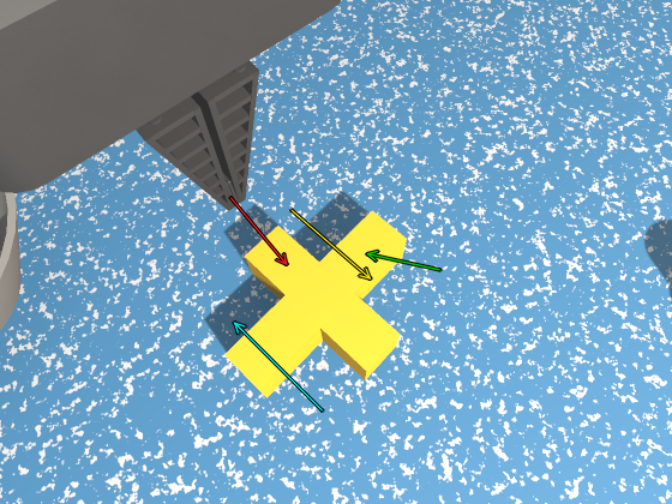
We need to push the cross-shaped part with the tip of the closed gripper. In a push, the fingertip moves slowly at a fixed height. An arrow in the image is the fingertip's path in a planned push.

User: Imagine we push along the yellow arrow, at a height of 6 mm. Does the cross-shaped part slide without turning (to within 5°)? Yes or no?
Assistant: No
